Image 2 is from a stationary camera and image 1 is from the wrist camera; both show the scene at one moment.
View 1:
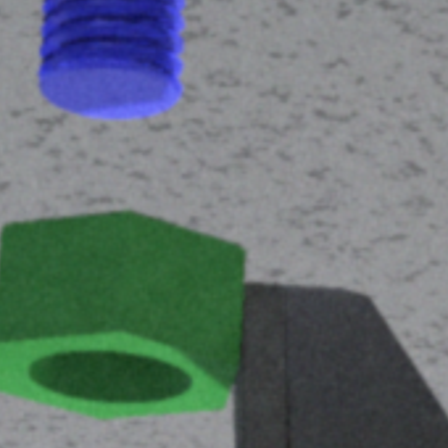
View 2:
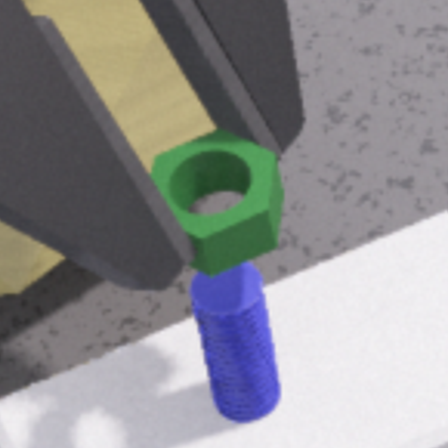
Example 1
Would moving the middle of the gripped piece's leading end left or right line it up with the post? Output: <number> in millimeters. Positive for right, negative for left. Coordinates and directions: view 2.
-1
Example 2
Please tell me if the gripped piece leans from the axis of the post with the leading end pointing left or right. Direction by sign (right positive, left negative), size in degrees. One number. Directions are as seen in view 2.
2
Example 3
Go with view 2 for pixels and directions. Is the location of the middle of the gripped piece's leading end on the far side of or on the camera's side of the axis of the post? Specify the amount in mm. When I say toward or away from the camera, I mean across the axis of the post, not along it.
0 mm
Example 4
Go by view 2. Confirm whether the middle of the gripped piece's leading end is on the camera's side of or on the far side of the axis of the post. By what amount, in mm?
0 mm
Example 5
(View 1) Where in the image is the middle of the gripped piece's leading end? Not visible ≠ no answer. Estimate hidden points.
[119, 256]
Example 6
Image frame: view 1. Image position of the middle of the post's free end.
[109, 93]
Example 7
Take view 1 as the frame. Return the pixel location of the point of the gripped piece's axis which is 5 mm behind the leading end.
[110, 375]
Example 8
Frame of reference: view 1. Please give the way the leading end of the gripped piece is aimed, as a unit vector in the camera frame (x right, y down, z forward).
[0.06, -0.93, 0.37]
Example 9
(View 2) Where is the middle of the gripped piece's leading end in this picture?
[220, 224]
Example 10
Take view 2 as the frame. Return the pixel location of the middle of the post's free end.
[225, 285]
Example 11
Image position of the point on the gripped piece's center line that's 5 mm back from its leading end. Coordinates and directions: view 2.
[210, 183]
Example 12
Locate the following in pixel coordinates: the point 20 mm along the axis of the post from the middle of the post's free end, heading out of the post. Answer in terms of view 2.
[192, 118]
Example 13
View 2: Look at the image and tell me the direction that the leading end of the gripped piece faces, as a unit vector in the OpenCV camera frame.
[0.10, 0.67, 0.74]
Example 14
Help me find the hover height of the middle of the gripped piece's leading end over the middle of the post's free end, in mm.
7
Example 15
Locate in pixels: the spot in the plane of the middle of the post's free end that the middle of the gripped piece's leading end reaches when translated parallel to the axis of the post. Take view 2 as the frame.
[231, 279]
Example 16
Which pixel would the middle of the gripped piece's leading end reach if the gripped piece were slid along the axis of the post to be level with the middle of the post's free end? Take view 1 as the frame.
[127, 95]
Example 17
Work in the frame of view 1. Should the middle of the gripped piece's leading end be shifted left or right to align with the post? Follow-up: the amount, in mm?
1 mm left
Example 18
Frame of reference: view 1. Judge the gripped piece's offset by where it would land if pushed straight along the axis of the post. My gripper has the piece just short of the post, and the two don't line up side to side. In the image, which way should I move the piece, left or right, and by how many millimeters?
Left, 1 mm
